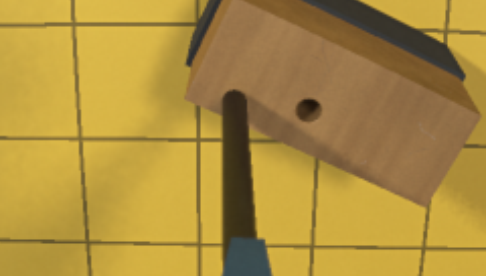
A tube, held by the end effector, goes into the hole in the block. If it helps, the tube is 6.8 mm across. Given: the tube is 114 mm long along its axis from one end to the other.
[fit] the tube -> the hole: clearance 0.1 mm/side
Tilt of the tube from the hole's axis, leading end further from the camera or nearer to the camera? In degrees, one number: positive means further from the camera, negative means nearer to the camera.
1
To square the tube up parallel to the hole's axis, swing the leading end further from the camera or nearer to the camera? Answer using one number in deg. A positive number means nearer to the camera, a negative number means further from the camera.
1
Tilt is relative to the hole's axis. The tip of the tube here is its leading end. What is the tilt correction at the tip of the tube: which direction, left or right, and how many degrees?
Right, 2°
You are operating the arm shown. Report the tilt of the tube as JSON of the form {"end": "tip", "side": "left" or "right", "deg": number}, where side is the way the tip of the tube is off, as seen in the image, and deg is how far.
{"end": "tip", "side": "left", "deg": 2}
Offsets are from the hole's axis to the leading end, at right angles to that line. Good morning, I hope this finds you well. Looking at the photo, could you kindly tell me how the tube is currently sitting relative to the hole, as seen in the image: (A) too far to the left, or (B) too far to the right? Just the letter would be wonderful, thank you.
A
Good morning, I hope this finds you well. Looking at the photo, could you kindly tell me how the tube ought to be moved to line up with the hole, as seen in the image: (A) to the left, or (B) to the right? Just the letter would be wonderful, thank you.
B
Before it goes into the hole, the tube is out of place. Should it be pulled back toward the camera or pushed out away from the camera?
Pushed out
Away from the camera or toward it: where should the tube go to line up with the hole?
Away from it
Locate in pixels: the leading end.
(234, 101)
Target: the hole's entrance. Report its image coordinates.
(308, 111)
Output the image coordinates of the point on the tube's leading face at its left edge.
(221, 102)
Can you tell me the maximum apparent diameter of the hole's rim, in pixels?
25 px
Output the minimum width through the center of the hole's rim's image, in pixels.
23 px
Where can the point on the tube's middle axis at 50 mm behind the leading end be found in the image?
(237, 175)
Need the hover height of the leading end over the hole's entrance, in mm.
1.5 mm
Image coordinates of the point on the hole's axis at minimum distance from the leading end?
(309, 113)
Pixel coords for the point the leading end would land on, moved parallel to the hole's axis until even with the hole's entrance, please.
(234, 99)
